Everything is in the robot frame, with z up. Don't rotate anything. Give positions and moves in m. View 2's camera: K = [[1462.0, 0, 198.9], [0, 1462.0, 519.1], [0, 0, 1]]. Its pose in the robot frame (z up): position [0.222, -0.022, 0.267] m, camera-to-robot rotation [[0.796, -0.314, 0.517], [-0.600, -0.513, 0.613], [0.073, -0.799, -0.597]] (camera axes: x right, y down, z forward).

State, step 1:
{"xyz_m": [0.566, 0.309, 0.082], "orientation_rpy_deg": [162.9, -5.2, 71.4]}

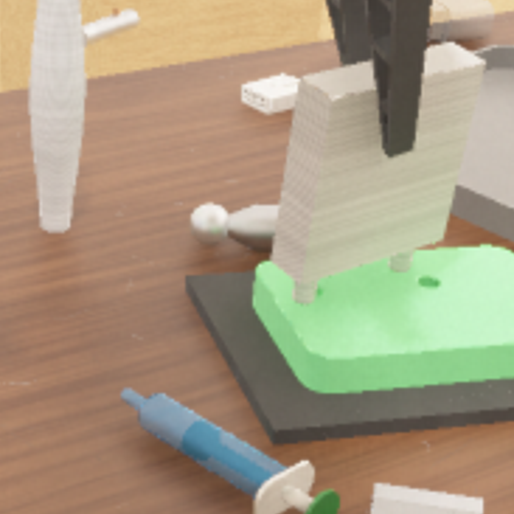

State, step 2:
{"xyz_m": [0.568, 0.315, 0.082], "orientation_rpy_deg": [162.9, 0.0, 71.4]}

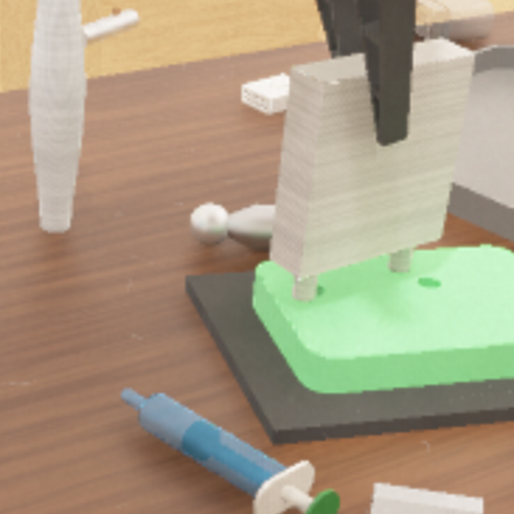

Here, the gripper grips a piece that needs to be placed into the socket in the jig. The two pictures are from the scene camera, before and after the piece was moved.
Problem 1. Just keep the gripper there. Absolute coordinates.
[0.568, 0.315, 0.082]

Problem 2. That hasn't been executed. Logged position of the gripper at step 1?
[0.566, 0.309, 0.082]

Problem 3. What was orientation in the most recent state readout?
[162.9, 0.0, 71.4]
